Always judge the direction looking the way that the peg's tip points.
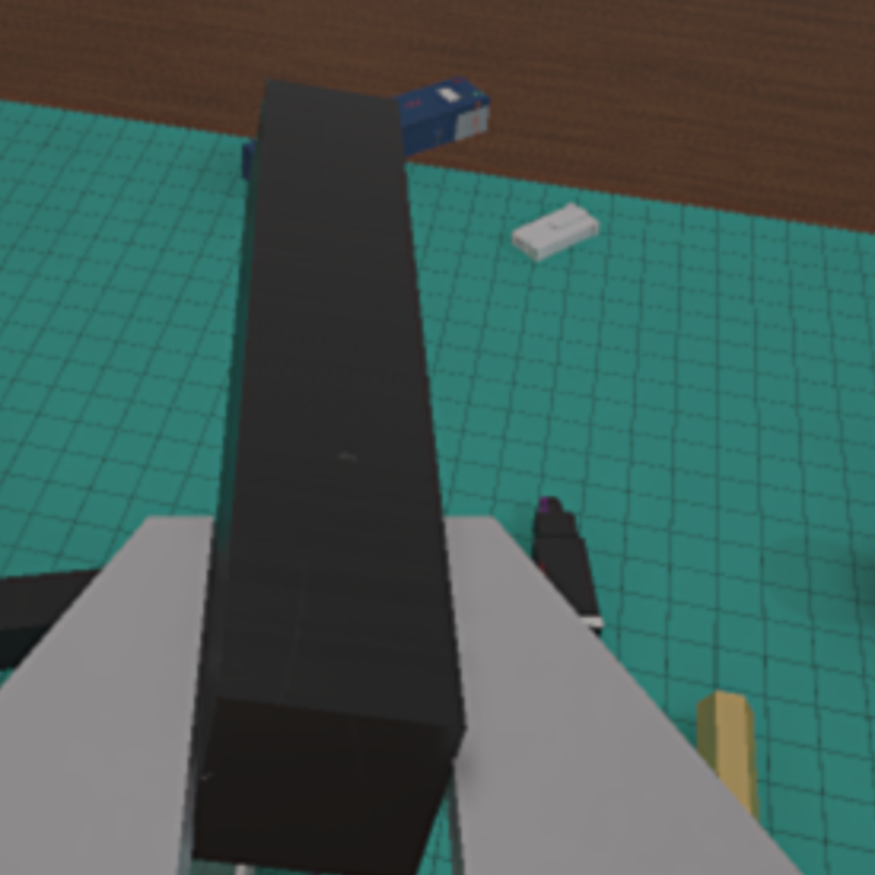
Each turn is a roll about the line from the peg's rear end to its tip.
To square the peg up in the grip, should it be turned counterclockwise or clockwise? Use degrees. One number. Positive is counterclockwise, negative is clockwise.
10
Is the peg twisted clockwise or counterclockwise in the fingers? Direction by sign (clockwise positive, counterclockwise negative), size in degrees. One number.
10
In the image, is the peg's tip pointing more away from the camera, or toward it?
away
